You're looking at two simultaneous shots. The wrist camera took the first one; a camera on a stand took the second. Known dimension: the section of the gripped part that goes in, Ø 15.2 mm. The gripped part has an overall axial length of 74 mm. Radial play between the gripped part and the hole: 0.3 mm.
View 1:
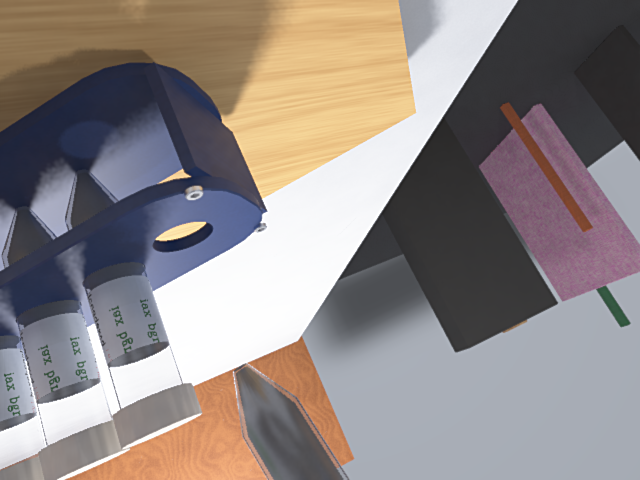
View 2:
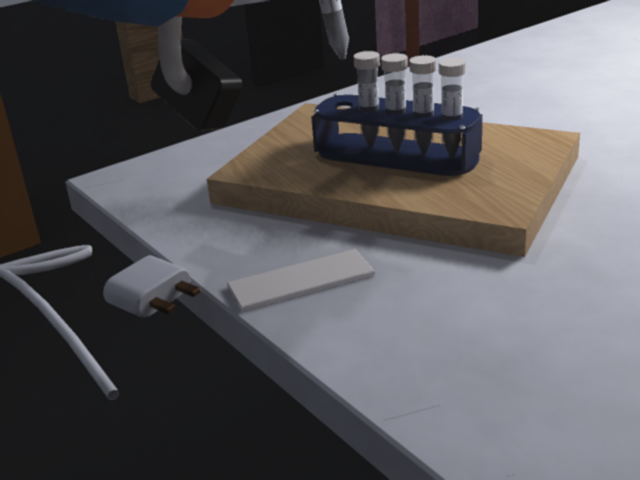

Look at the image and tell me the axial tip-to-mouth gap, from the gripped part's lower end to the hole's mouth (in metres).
0.0355 m
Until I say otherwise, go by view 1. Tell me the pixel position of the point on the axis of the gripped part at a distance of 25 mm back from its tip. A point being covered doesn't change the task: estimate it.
(296, 460)
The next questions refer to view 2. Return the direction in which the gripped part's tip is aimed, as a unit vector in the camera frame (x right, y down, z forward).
[0.23, 0.89, 0.39]
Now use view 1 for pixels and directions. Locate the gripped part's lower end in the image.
(239, 367)
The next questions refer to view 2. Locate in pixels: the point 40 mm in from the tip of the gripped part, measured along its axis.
(330, 6)
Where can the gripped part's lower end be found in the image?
(343, 58)
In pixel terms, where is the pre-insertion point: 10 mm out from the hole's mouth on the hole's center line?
(342, 93)
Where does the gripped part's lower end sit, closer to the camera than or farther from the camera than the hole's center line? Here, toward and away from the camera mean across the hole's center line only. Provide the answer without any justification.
Farther
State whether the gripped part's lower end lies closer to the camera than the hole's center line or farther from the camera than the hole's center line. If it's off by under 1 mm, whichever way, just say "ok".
Farther
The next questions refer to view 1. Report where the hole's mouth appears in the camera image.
(183, 237)
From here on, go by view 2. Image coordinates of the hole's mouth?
(342, 105)
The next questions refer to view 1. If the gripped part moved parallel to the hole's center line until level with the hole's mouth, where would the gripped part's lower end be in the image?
(192, 241)
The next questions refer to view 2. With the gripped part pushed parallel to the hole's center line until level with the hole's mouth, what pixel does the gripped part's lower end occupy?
(345, 103)
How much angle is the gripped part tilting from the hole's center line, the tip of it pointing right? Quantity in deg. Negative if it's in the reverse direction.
9
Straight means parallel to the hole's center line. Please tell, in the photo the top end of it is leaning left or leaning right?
left
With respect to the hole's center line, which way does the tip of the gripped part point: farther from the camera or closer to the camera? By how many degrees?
Closer, 6°
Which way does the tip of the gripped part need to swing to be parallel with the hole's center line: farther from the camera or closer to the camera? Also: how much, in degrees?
Farther, 6°
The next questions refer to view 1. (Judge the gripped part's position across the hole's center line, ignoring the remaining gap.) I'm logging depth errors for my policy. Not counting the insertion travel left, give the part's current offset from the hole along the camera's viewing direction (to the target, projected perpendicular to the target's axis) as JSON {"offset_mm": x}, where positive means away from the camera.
{"offset_mm": 4.2}
